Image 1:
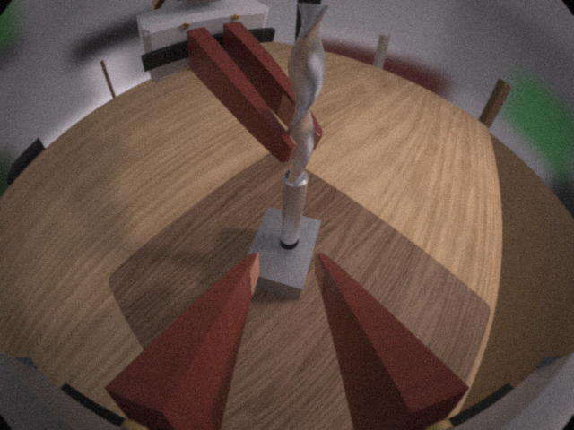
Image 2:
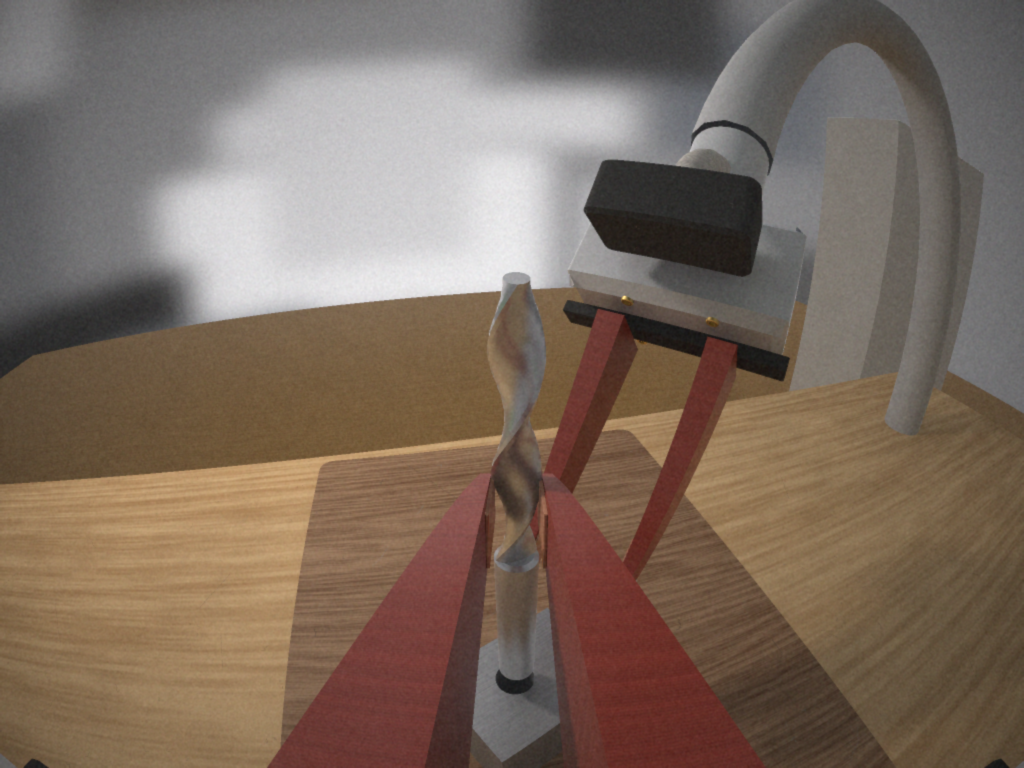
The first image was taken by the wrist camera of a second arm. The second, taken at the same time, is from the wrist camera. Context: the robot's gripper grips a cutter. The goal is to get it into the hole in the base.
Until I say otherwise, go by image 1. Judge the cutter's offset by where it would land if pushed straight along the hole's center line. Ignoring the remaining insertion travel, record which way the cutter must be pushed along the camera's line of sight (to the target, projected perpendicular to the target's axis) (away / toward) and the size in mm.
Away, 0.9 mm
